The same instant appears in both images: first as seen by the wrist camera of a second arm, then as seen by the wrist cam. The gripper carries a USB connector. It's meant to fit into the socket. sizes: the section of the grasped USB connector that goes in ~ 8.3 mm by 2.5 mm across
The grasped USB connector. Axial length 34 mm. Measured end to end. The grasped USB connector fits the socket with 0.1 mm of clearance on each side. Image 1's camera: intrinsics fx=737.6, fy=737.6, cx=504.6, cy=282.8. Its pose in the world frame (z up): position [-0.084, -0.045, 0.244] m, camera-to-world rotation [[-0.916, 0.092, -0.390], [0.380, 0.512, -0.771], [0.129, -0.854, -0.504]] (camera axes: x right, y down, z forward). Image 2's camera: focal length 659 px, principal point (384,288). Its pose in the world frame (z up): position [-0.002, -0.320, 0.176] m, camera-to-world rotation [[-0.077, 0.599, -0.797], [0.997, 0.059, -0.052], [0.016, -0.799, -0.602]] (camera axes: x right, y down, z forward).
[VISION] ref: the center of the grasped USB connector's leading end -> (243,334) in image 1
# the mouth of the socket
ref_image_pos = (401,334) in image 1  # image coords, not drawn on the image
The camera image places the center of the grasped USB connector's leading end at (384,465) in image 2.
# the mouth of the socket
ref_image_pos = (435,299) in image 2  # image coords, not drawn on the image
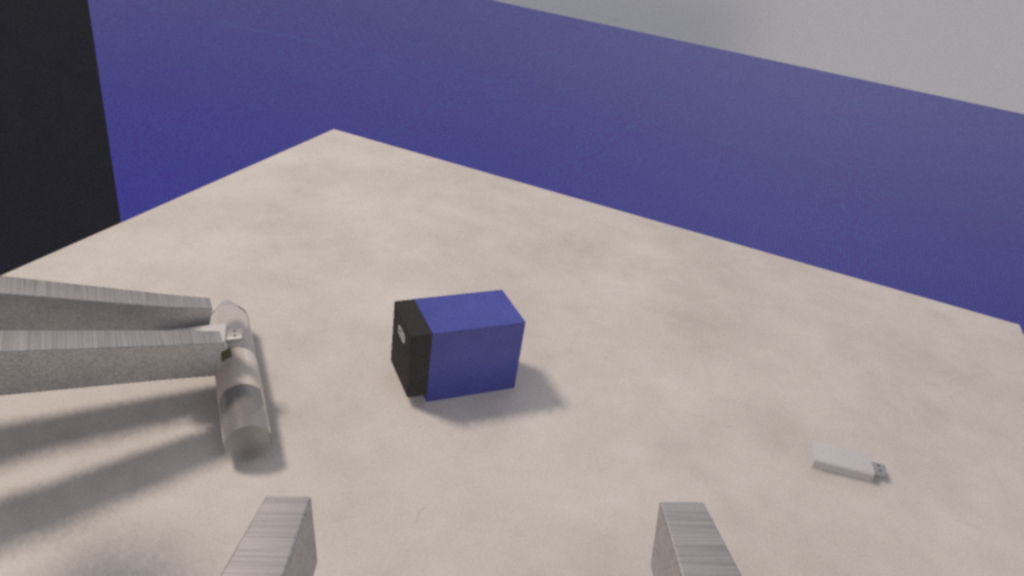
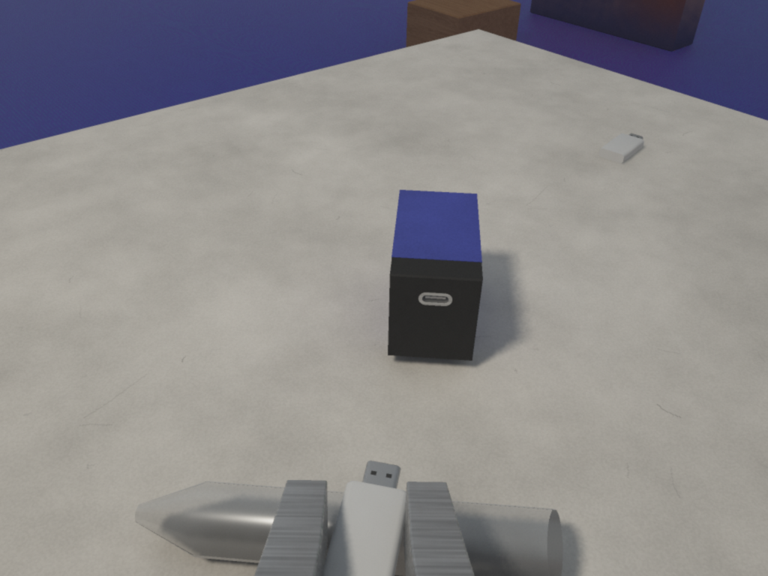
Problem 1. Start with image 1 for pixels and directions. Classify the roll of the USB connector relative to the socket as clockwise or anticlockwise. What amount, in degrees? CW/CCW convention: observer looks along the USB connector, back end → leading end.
1 degree clockwise
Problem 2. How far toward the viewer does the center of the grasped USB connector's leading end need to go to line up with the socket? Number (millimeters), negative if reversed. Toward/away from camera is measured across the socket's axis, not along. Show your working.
Image 1: leading end at (243,334), socket at (401,334)
Image 2: leading end at (384,465), socket at (435,299)
Let g be the gap along the axis, d the offset away from image 1's camera, and s the offset downward in image 1
s ≈ -8.0 mm
In image 1 it looks 68.0 mm out along the axis: 0.97 g + 0.25 d = 68.0
In image 2 it looks -11.3 mm across the axis (right is positive): -0.84 d + 0.55 s = -11.3
Solving: g = 68.0 mm, d = 8.2 mm
Final answer: +8.2
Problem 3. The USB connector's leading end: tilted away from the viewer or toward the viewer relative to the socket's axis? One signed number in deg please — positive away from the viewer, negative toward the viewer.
-9
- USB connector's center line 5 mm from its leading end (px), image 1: (231,336)
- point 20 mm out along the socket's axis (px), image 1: (358,339)
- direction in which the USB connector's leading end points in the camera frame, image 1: [0.96, -0.11, 0.24]
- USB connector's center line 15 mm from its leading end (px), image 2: (370,522)
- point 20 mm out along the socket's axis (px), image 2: (434,340)
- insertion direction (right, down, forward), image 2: [0.08, -0.60, 0.80]
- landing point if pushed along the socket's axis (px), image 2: (400,292)
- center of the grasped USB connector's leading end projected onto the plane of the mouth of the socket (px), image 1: (395,317)
